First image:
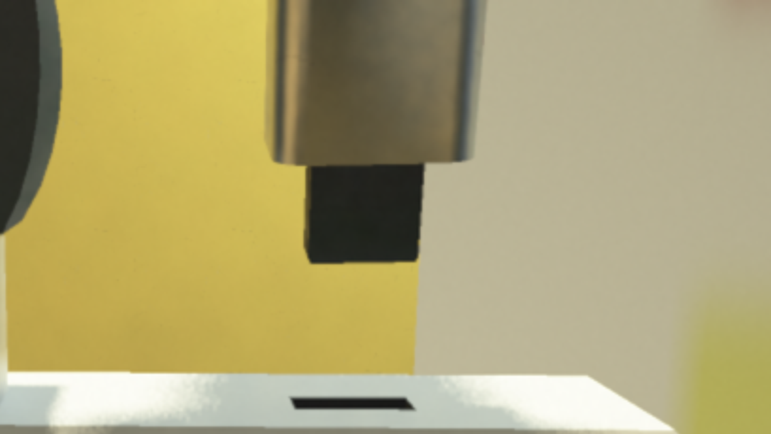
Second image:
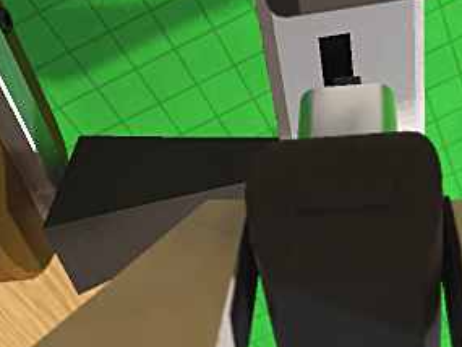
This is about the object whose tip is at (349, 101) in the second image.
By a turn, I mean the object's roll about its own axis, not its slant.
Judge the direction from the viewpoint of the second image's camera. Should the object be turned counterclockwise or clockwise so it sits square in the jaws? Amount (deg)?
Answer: Clockwise, 5°

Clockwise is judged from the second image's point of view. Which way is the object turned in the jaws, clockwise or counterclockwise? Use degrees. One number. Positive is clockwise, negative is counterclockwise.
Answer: -5
